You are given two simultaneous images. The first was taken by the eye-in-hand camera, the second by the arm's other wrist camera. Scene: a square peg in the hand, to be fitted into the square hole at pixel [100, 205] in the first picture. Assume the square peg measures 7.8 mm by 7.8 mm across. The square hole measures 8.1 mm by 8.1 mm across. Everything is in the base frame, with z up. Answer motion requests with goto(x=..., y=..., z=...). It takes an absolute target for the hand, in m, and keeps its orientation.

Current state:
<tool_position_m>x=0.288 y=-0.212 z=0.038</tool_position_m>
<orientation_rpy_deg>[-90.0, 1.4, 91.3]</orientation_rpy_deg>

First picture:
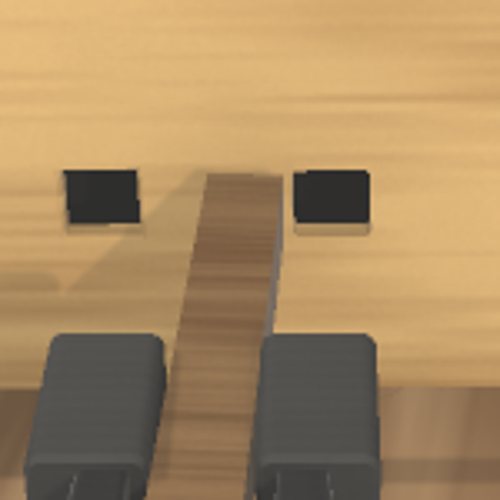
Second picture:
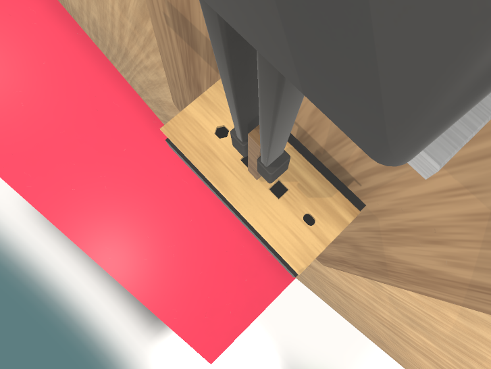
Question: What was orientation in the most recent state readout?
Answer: [-90.0, 1.4, 91.3]
